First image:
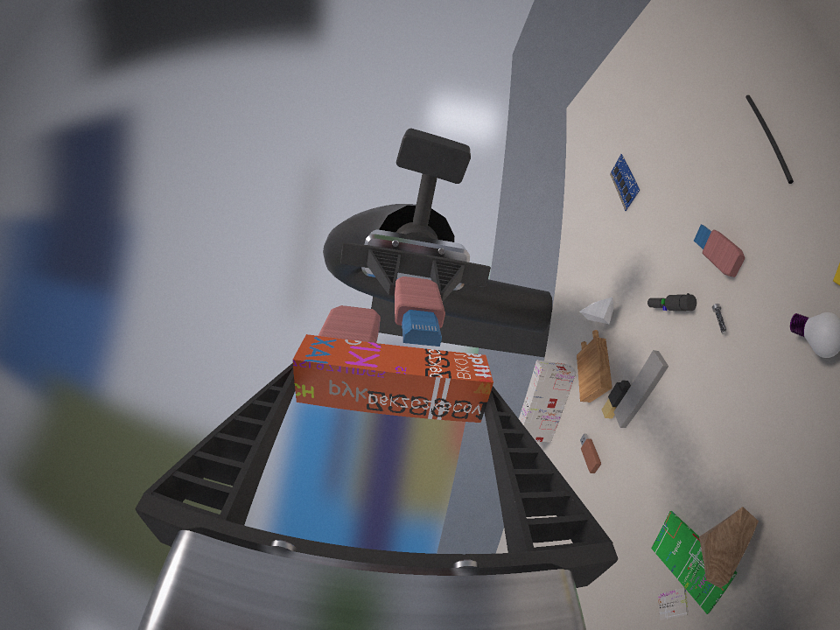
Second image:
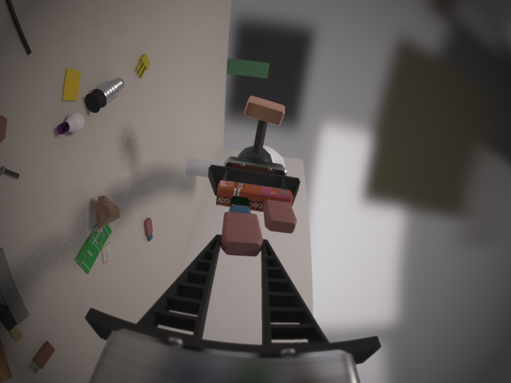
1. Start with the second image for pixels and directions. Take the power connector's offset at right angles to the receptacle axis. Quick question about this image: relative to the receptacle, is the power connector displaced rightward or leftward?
It's displaced rightward.
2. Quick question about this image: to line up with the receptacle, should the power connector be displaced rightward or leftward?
It should be displaced leftward.
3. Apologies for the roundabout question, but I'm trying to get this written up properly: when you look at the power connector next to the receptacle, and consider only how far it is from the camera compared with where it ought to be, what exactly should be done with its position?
Move it farther from the camera
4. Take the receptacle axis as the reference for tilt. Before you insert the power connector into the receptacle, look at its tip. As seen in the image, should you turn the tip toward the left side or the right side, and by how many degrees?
The right side, 5 degrees
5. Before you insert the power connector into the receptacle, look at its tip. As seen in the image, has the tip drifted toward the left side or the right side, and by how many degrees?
The left side, 5 degrees
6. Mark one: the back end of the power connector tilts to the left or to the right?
right
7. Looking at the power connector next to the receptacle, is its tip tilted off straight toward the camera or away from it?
Its tip is tilted off away from the camera.
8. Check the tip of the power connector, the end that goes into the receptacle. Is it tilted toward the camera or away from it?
Away from it
